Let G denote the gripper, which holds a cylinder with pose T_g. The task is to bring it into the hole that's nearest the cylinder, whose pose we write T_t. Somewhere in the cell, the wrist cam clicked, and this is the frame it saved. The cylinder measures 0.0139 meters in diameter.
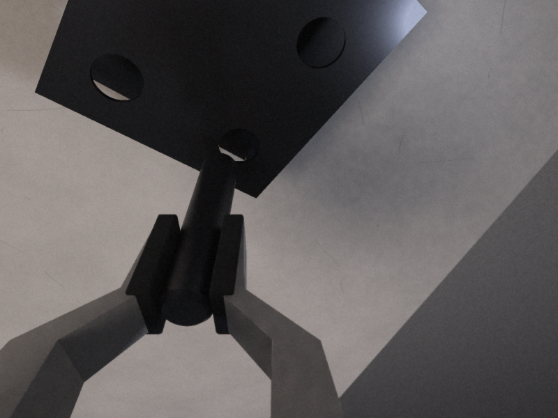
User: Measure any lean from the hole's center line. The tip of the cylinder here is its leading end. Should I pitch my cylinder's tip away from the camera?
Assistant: No.

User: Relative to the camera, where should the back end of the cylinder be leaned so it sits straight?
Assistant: Away from the camera

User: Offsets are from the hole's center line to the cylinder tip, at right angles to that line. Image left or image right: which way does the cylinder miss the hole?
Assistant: Image left

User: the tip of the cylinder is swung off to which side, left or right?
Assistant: right

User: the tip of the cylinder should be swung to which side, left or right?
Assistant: left

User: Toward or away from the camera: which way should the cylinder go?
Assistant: Toward the camera

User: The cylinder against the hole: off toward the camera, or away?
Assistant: away

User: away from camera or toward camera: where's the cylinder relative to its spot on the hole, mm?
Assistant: away from camera, 4.1 mm
